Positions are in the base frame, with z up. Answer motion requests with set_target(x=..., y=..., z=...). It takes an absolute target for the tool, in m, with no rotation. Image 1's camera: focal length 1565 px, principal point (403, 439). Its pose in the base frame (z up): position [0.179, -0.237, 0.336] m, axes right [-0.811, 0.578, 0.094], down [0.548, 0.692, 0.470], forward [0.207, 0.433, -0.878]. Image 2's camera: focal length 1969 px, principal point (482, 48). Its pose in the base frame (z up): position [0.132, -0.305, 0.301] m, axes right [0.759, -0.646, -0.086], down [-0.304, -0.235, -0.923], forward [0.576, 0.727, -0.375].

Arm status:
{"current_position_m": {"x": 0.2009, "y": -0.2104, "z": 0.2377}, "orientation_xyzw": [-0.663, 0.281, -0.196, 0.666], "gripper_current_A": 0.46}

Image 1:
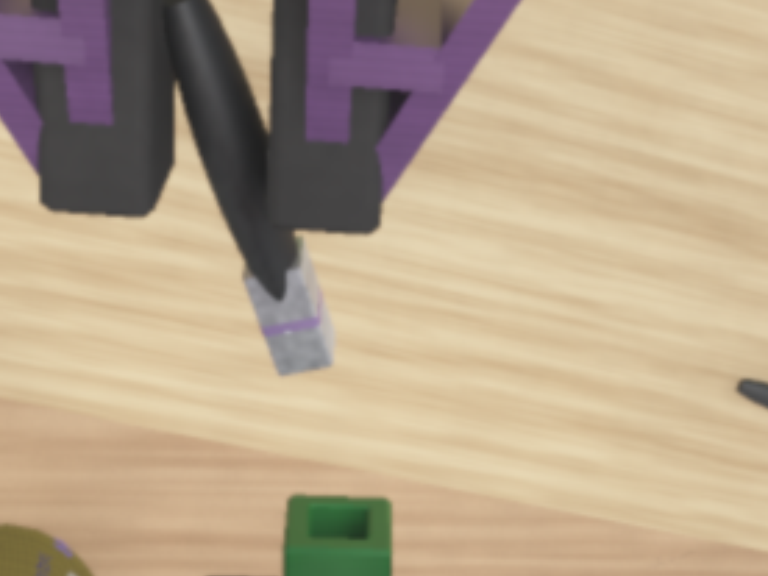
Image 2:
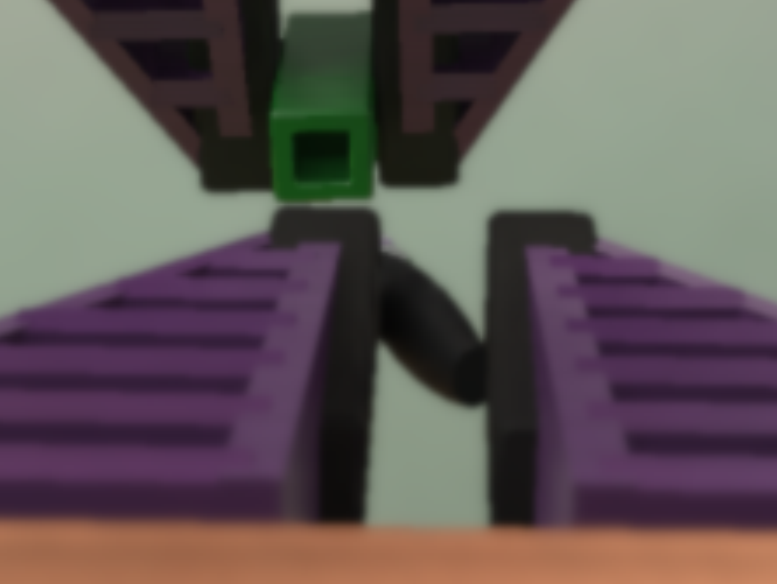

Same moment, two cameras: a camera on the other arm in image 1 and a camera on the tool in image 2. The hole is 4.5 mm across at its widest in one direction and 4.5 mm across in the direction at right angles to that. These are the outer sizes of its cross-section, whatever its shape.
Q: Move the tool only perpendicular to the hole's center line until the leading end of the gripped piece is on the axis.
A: set_target(x=0.1990, y=-0.2088, z=0.2405)

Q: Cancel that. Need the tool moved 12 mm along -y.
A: set_target(x=0.2009, y=-0.2224, z=0.2377)

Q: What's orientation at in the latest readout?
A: [-0.663, 0.281, -0.196, 0.666]
